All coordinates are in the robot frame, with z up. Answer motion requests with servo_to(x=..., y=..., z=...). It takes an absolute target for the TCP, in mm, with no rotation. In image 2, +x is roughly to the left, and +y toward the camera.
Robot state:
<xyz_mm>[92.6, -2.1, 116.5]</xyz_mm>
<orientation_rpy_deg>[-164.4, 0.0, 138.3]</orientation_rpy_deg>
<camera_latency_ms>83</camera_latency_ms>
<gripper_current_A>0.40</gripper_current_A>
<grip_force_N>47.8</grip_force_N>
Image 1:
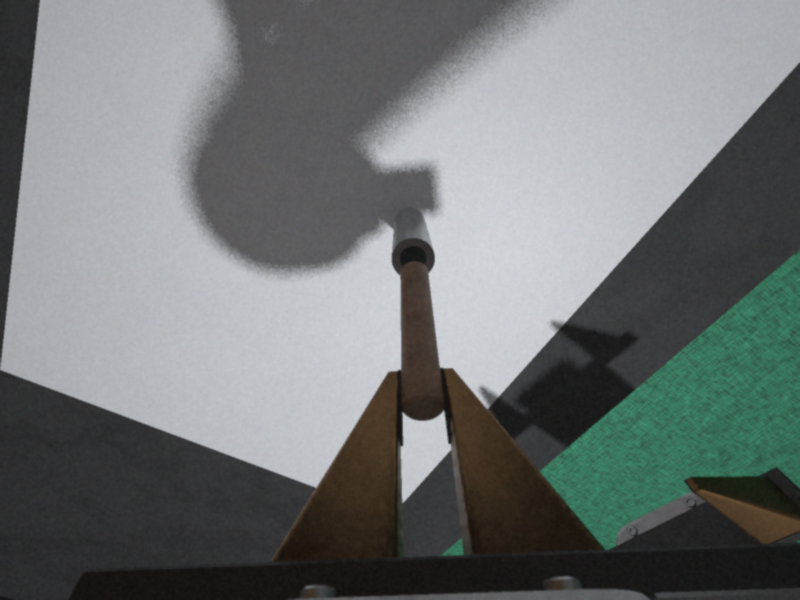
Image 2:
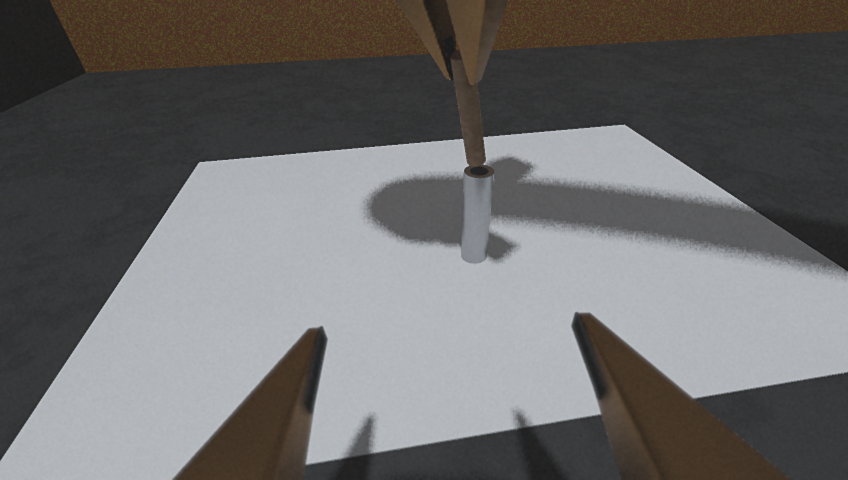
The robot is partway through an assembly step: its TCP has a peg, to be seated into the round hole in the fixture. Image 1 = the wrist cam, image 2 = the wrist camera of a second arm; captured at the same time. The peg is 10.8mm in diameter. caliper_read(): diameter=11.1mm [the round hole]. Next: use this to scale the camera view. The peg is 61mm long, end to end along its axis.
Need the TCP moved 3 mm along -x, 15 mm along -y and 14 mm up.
servo_to(x=89.6, y=-17.1, z=130.5)
